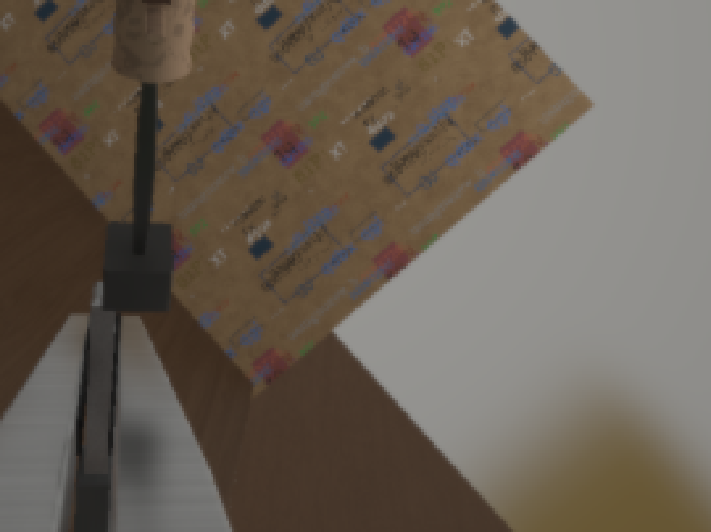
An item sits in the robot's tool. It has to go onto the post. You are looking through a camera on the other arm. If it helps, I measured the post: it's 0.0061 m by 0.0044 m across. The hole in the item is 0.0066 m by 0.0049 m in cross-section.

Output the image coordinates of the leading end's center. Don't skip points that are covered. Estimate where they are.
(136, 285)
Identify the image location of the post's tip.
(104, 290)
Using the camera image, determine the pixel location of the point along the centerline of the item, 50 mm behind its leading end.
(154, 20)
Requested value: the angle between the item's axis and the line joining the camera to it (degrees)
48.7°
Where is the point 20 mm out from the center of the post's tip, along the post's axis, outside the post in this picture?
(109, 193)
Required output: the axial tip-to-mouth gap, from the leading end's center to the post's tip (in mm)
2.0 mm
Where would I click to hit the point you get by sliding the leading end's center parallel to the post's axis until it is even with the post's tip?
(136, 295)
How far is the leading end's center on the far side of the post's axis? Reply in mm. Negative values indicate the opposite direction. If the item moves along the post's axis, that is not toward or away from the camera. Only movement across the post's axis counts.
-1.1
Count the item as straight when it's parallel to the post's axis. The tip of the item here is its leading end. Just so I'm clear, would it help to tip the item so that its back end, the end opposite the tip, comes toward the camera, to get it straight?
No
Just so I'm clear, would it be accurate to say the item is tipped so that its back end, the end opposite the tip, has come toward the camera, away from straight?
Yes
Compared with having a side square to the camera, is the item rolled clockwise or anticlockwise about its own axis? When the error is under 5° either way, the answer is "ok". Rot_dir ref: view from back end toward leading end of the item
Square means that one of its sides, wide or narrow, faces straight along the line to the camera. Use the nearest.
ok
